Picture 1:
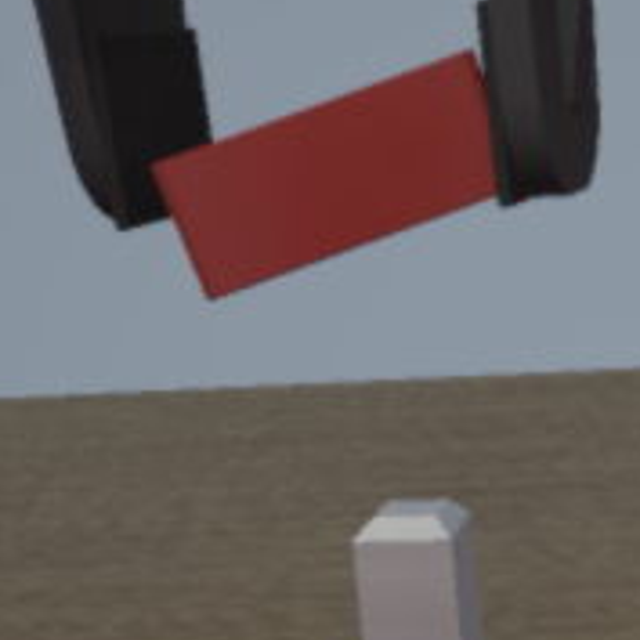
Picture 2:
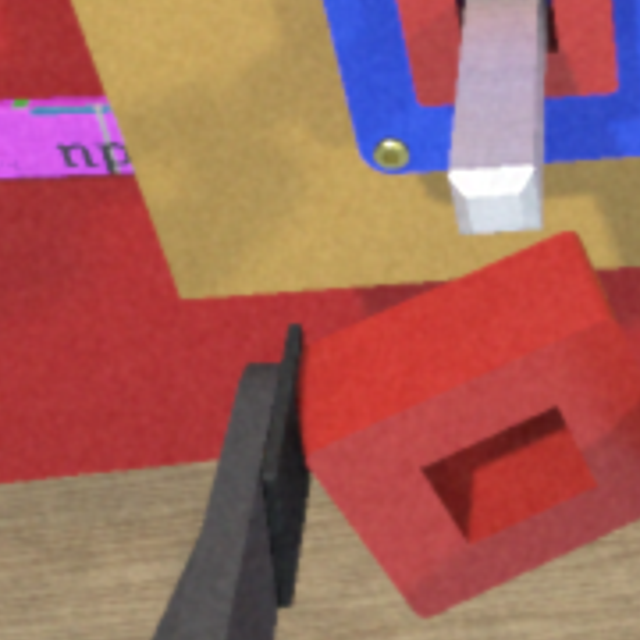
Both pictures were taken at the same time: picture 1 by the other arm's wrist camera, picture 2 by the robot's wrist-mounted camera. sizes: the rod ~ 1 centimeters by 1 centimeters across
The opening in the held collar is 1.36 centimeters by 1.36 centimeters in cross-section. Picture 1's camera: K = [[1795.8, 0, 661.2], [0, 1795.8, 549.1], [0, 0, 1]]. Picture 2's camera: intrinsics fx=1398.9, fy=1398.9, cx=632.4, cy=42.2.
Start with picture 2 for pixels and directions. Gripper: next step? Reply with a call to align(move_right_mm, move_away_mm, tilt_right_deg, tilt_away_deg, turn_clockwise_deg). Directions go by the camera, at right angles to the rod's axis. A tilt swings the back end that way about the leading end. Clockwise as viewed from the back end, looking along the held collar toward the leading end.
align(0.4, 3.1, -16, 3, 12)

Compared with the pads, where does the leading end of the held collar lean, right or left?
Left

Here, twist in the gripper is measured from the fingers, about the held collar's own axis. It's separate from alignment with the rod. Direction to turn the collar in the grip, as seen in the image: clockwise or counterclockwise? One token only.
clockwise
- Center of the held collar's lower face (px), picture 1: [374, 235]
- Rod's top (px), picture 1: [411, 508]
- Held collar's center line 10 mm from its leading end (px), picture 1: [335, 134]
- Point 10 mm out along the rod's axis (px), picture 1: [401, 412]
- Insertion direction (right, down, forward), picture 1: [0.06, 0.96, 0.29]
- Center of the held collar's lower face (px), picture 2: [481, 380]
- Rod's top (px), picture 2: [495, 212]
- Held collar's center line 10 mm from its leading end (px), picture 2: [505, 457]
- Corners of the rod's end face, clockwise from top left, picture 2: [465, 195], [518, 191], [524, 229], [472, 233]
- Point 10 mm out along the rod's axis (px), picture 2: [491, 273]
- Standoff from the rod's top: 28 mm
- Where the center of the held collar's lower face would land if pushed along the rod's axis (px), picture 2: [492, 193]
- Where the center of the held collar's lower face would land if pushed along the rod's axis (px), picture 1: [403, 516]

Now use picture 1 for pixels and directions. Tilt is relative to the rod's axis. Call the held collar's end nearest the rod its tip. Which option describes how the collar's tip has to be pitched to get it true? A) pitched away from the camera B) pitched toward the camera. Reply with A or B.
A

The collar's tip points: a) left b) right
b

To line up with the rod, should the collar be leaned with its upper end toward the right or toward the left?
Its upper end should be leaned toward the right.
